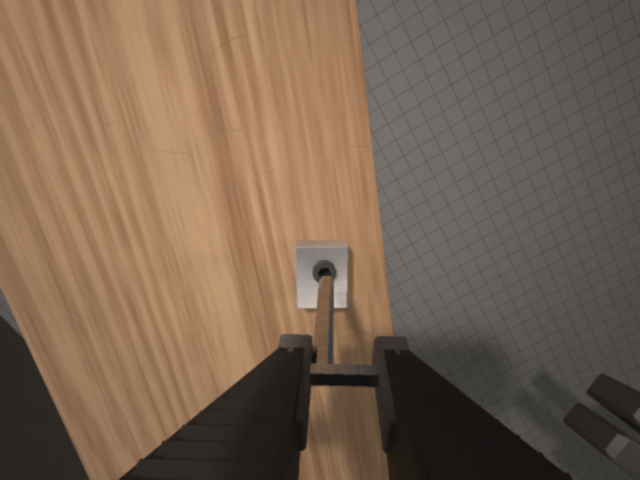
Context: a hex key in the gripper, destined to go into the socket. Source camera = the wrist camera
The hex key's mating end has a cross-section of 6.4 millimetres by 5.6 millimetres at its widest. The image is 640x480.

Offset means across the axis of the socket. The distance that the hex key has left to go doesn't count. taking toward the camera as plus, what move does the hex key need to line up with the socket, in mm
-4.6 mm
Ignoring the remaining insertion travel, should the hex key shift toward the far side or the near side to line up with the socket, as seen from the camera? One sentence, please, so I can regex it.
It should shift toward the far side.
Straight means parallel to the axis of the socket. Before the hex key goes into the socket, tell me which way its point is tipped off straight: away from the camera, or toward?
Toward
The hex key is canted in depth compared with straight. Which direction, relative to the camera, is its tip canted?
Toward the camera
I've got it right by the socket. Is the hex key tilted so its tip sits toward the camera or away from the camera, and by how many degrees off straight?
Tip toward the camera, 14°
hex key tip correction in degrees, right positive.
-5
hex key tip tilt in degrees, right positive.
5
